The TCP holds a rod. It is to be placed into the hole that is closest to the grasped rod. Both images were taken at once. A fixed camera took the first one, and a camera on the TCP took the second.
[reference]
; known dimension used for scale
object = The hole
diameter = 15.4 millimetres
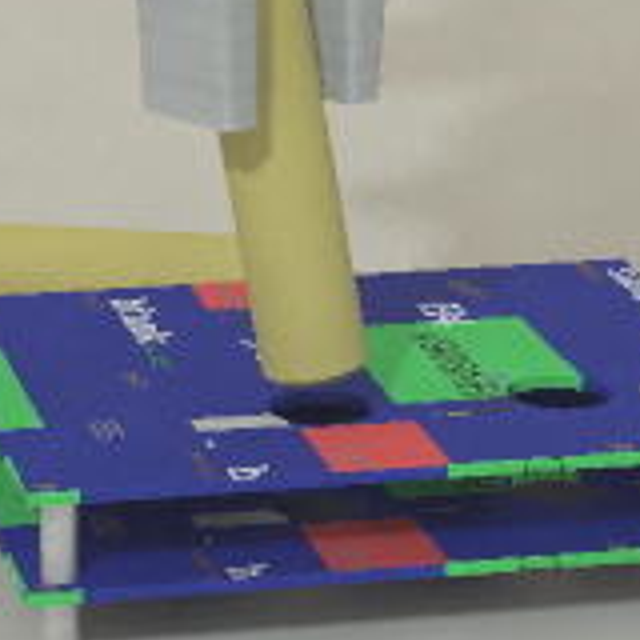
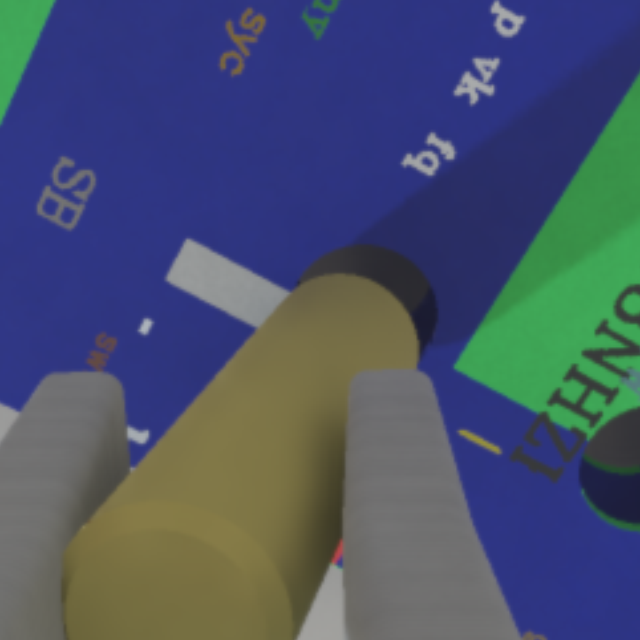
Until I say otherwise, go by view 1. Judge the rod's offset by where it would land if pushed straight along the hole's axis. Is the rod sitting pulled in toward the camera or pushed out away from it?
Pulled in toward the camera, 1.9 mm.
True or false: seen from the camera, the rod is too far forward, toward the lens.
True
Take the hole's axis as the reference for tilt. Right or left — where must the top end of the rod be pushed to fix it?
It must be pushed to the right.
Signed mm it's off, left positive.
0.7 mm
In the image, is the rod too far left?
Yes
